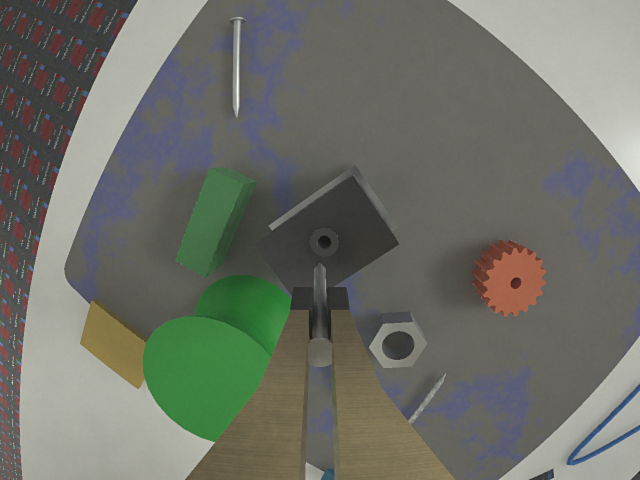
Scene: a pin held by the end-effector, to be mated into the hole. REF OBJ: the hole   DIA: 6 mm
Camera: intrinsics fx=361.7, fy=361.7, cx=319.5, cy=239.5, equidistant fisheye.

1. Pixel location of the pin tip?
(319, 263)
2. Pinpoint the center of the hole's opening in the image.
(324, 242)
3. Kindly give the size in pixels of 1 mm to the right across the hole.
2.2
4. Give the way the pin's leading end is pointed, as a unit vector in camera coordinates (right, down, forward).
[0.00, -0.35, 0.94]
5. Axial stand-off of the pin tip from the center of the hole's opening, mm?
Unclear from nearly end-on: probably 0 to 8 mm. A look from the side would settle it.
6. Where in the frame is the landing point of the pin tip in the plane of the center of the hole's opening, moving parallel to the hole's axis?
(320, 262)
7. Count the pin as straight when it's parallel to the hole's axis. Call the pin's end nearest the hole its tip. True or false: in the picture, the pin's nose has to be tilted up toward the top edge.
False
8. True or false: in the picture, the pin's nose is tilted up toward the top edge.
True
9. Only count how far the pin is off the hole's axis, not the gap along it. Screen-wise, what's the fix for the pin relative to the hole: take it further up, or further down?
Take it further up on the screen.
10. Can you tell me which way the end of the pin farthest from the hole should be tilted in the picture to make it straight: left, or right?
Left
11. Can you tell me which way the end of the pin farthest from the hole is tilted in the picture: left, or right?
Right
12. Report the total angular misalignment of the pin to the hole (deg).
10°
